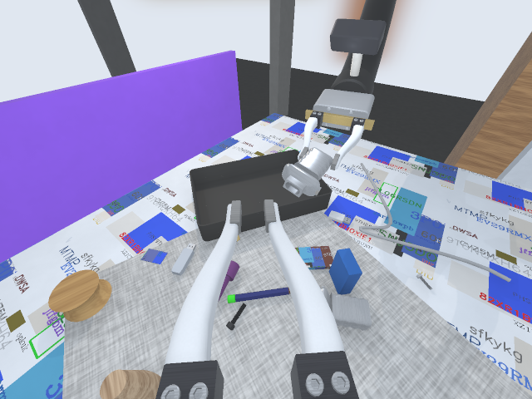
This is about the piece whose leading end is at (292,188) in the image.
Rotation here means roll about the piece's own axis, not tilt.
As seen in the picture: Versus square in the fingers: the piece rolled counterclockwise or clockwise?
clockwise
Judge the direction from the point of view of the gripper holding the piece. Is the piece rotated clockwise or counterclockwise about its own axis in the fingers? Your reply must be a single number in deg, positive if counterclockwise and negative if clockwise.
15.3
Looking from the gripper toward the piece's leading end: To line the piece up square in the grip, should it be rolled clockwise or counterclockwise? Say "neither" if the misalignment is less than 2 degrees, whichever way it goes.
clockwise
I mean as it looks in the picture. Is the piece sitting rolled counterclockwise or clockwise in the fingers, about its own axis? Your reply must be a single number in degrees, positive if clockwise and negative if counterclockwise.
15.3
